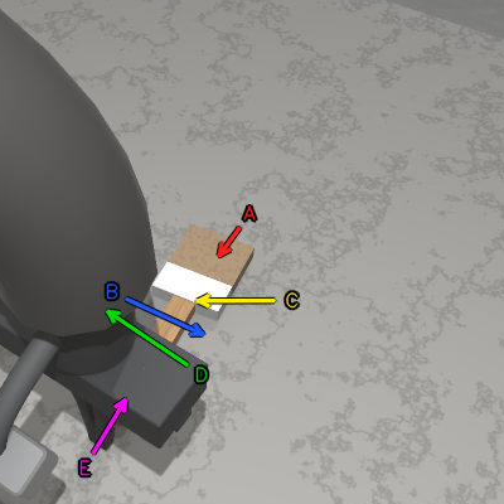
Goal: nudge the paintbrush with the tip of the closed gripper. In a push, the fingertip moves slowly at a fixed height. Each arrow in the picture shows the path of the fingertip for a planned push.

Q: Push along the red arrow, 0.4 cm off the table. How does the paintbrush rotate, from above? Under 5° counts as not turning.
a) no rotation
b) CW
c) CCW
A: a
